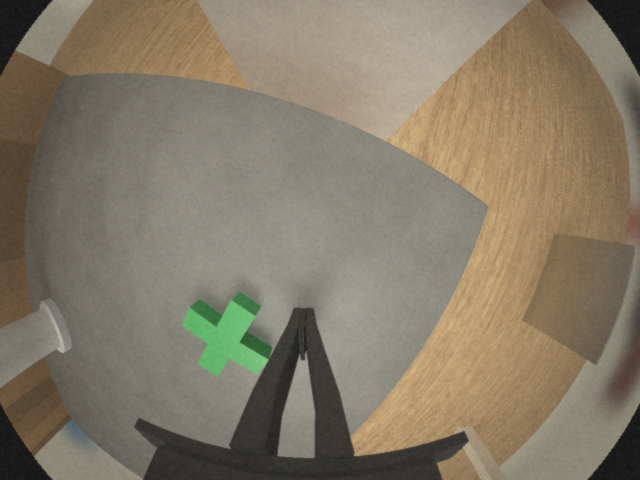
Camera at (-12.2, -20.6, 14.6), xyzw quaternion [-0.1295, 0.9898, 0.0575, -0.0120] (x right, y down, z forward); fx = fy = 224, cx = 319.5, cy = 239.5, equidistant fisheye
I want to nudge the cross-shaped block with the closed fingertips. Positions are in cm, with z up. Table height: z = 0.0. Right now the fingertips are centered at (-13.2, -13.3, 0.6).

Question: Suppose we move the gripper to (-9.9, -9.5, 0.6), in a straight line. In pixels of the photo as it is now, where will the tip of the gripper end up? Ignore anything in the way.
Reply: (251, 351)

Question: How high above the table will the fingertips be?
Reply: 0.6 cm

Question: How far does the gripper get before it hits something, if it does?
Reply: About 2.2 cm
